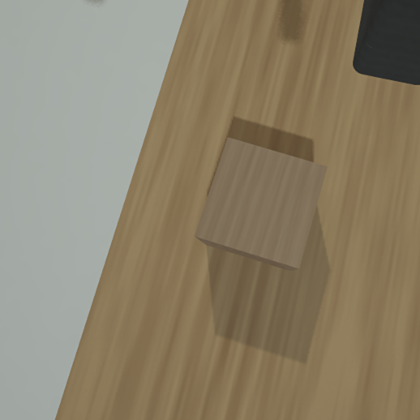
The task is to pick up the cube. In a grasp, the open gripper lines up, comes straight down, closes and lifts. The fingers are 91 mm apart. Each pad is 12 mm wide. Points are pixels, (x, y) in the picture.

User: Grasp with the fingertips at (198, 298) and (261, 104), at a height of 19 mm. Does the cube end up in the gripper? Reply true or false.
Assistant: true
